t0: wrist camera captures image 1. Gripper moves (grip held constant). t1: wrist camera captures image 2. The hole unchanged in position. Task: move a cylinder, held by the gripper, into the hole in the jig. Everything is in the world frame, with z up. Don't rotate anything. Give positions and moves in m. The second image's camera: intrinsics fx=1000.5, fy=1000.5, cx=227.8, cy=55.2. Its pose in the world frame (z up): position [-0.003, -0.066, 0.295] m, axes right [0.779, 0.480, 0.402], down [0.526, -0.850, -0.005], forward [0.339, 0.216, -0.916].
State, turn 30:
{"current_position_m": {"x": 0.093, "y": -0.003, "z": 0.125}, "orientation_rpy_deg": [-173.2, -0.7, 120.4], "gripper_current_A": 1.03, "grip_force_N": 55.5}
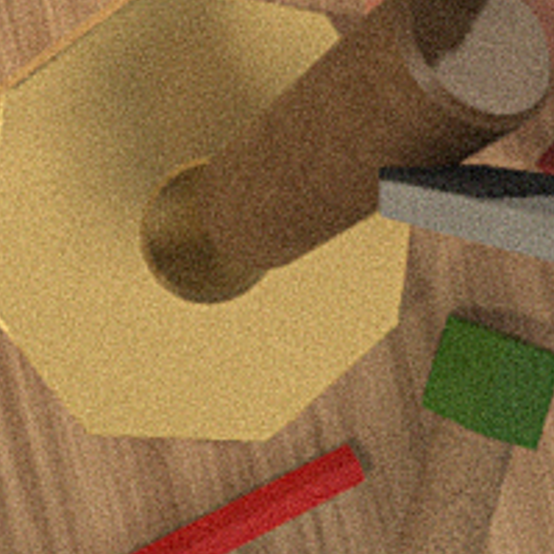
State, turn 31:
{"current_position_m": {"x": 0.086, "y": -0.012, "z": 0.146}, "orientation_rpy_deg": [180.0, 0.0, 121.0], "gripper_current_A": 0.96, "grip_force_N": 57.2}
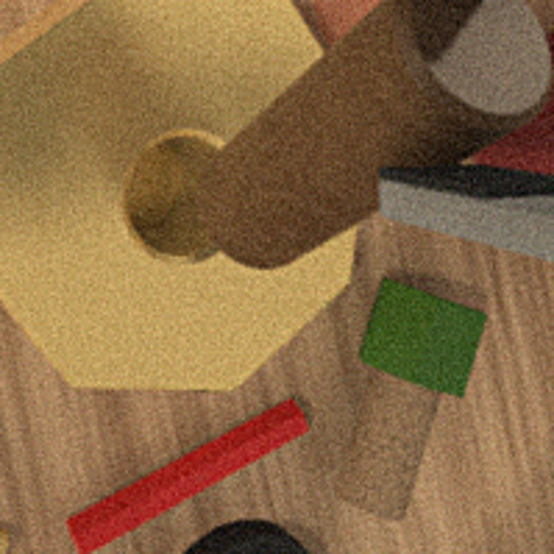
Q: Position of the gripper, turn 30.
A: {"x": 0.093, "y": -0.003, "z": 0.125}
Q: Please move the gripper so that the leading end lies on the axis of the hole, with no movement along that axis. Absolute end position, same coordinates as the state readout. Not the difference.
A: {"x": 0.081, "y": -0.016, "z": 0.146}
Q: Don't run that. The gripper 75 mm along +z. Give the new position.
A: {"x": 0.086, "y": -0.012, "z": 0.221}
